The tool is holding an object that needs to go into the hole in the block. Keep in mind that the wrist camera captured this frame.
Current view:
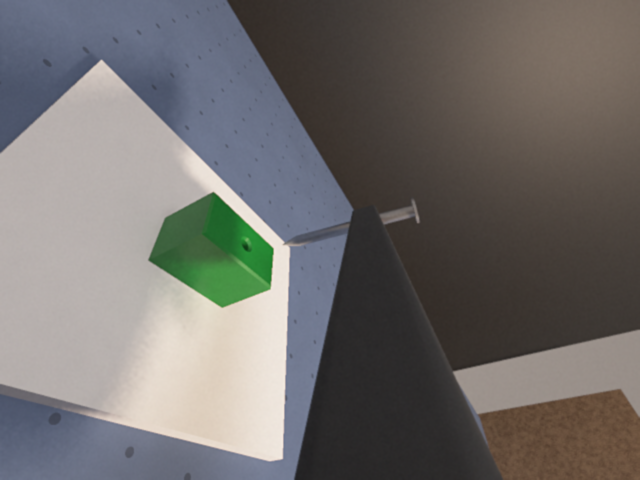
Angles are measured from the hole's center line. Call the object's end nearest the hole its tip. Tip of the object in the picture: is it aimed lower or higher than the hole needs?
higher
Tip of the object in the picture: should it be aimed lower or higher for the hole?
lower
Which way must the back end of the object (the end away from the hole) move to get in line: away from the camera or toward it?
Toward it
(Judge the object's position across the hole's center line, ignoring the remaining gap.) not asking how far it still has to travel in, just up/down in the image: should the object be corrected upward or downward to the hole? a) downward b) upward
b
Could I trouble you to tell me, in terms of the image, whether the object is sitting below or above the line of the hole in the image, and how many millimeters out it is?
Below, 7.0 mm
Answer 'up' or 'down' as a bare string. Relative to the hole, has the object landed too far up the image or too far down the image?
down
